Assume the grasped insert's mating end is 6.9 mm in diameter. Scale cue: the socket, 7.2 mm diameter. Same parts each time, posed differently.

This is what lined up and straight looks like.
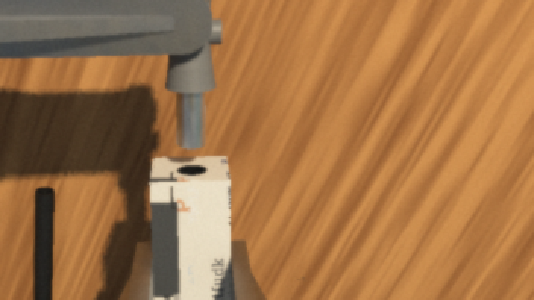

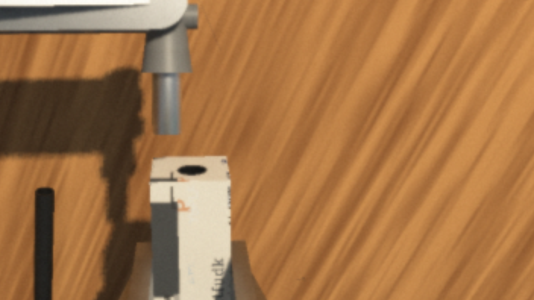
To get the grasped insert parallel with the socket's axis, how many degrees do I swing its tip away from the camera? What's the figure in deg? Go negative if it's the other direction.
12

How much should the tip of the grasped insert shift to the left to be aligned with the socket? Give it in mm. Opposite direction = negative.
-6
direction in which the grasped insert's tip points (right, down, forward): [0.01, 1.00, 0.05]

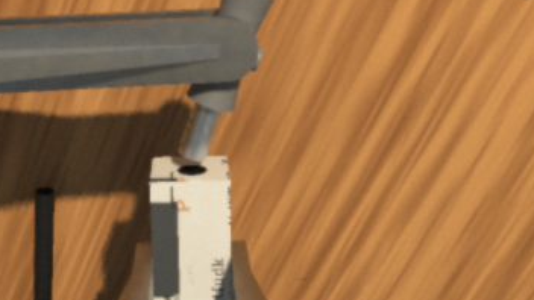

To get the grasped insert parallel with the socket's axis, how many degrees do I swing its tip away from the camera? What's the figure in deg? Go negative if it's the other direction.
-2

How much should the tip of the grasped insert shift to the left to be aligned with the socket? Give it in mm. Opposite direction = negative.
0
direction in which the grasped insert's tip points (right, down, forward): [-0.31, 0.91, 0.28]

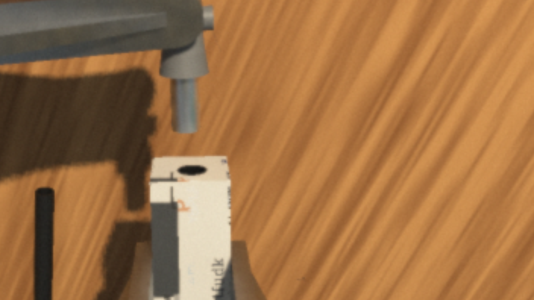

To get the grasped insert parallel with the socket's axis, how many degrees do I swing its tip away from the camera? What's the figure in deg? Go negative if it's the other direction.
-1

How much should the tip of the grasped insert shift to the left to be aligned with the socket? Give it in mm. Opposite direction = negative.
-1
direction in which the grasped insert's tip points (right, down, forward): [0.04, 0.96, 0.27]

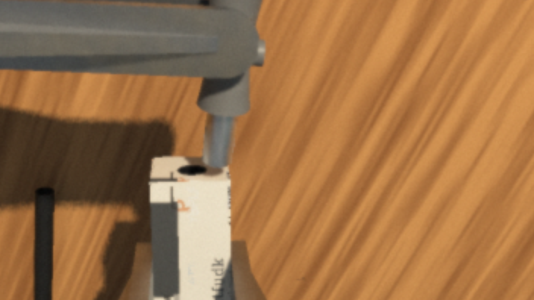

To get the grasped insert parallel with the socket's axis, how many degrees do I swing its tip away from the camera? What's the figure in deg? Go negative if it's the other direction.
-9

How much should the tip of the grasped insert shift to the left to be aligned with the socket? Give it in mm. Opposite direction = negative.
6
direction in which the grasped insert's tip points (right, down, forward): [-0.08, 0.91, 0.41]

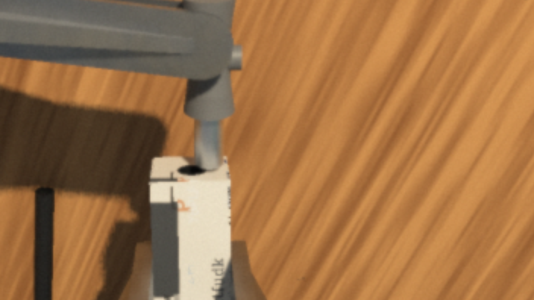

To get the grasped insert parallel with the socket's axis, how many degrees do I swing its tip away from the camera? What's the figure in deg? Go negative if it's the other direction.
-10

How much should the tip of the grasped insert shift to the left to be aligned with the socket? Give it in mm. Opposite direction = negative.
4
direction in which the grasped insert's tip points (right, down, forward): [0.01, 0.91, 0.43]

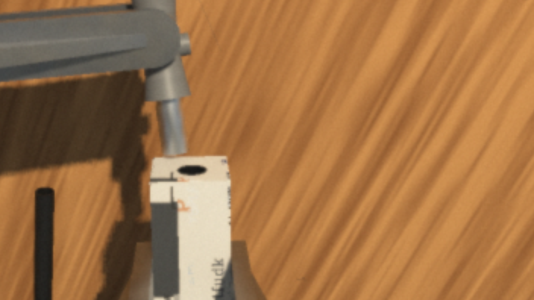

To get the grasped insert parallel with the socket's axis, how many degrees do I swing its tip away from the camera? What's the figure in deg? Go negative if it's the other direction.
11

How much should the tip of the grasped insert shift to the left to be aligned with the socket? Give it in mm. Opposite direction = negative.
-4
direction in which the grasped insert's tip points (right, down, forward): [0.14, 0.99, 0.07]

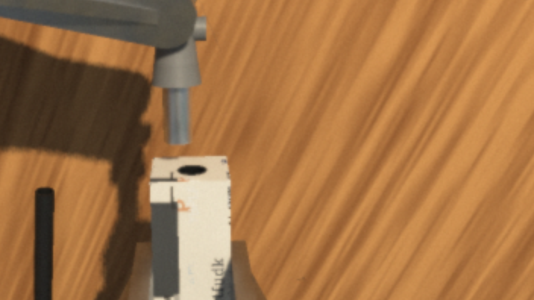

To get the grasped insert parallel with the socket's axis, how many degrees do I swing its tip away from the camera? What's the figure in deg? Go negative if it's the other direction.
4

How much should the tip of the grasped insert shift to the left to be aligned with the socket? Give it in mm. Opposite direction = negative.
-3
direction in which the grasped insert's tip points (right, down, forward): [0.03, 0.98, 0.20]
